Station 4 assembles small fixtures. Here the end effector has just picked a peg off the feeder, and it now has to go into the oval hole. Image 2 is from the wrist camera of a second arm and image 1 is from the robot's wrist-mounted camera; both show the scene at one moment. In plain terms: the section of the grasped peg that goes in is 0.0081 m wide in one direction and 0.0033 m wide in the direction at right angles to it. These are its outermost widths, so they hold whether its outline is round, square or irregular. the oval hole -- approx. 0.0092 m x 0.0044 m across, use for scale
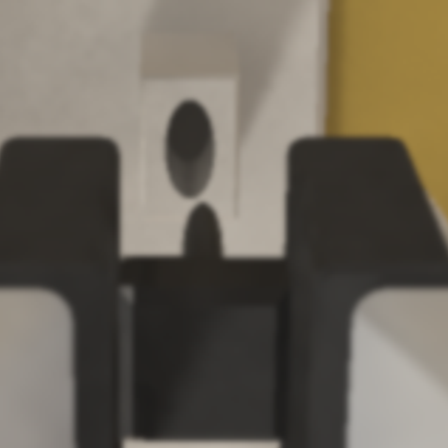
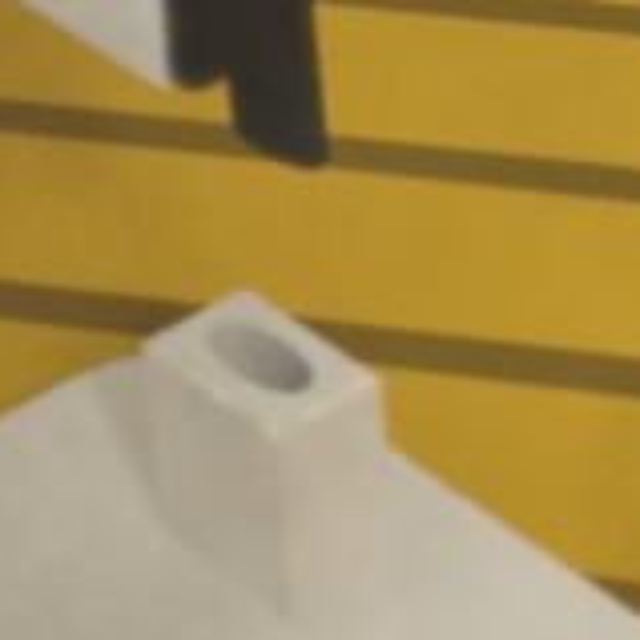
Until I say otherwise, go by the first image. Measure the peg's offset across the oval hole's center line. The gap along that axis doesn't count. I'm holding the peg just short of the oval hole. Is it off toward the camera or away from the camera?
It's off away from the camera.
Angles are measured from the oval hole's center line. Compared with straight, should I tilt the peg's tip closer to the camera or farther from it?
Closer to the camera.
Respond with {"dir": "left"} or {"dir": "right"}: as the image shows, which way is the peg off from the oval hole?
{"dir": "right"}
